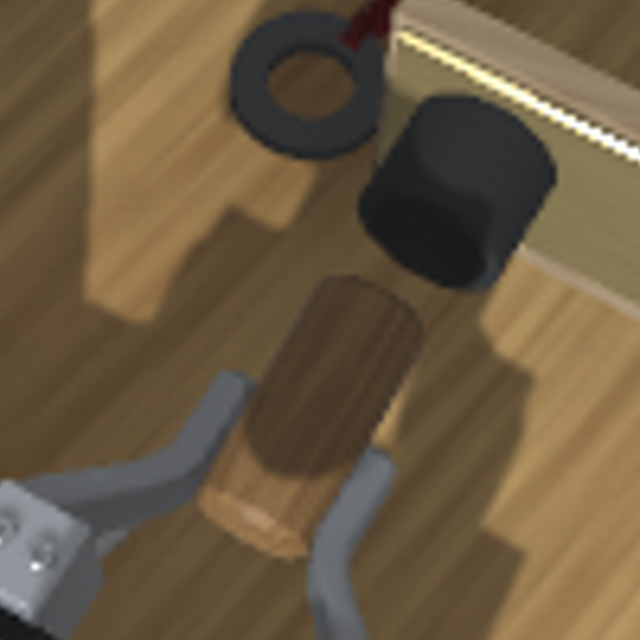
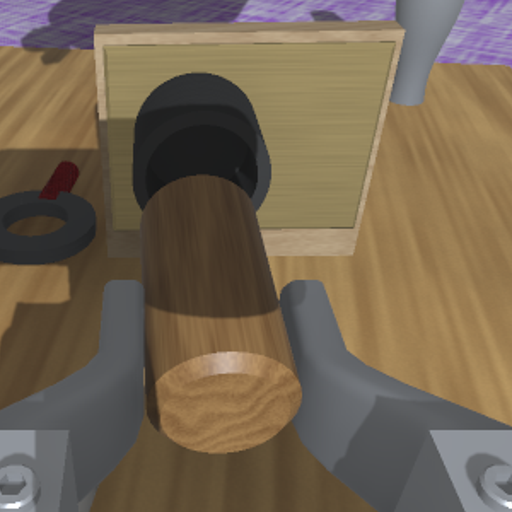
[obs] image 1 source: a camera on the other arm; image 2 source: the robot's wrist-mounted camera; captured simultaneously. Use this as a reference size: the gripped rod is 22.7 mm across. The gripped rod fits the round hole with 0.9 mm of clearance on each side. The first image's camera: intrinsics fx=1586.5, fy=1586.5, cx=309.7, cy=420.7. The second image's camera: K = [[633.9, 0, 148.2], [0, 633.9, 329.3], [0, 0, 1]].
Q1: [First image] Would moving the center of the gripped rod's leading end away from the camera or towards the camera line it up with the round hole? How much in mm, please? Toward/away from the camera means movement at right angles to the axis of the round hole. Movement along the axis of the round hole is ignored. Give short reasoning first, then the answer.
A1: The first image: leading end at (376, 304), round hole at (427, 240)
The second image: leading end at (197, 220), round hole at (201, 179)
Let g be the gap along the axis, d the offset away from the first image's camera, and s the offset to the right in the first image
s ≈ -1.7 mm
In the first image it looks 14.7 mm out along the axis: 0.89 g + 0.46 d = 14.7
In the second image it looks 7.6 mm out along the axis: 0.46 g + 0.84 d + 0.29 s = 7.6
Solving: g = 16.1 mm, d = 0.8 mm
=> towards, 0.8 mm

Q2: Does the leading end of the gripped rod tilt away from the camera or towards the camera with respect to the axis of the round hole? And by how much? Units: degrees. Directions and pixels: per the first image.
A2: towards, 4°

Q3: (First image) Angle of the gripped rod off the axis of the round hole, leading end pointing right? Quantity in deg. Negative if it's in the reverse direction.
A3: -2
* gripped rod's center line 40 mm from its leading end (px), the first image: (270, 490)
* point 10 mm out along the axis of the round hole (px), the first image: (401, 282)
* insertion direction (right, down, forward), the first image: [0.50, -0.80, 0.34]
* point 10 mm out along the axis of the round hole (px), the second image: (204, 202)
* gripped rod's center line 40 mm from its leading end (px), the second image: (218, 371)
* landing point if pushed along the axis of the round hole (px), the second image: (192, 182)
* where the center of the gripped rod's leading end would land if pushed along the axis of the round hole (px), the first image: (418, 237)
